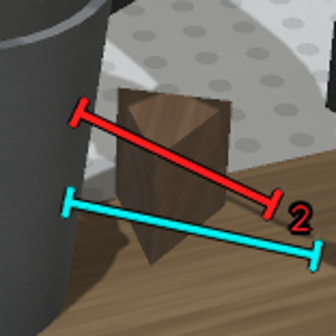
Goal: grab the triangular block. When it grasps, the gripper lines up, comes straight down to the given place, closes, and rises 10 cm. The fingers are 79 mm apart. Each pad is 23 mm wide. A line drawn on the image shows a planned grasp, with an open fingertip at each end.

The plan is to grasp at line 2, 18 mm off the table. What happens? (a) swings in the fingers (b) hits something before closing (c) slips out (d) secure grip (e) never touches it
d
